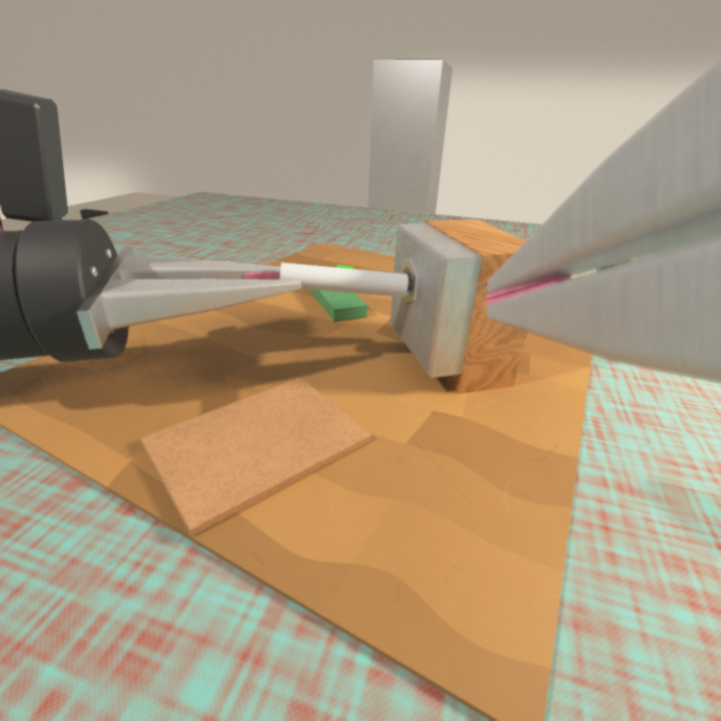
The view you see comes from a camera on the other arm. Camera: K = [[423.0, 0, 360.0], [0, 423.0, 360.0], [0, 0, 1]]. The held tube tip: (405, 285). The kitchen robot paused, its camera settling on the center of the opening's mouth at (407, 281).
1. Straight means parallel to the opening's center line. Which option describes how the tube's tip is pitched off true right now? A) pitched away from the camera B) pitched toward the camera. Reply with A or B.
B
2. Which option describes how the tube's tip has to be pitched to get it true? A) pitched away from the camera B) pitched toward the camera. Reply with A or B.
A
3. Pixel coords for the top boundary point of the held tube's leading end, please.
(406, 274)
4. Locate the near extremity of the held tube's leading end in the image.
(407, 285)
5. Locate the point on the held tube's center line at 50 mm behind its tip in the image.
(330, 279)
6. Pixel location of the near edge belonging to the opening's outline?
(411, 281)
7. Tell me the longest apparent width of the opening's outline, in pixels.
25 px
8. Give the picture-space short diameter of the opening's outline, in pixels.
9 px
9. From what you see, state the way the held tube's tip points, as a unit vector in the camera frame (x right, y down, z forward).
[0.99, 0.06, 0.14]
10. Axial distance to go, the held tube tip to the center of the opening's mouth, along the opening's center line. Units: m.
0.0027 m
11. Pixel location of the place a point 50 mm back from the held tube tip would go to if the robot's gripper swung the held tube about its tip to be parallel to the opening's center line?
(332, 290)
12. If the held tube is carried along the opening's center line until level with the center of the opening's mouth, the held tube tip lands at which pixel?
(408, 285)
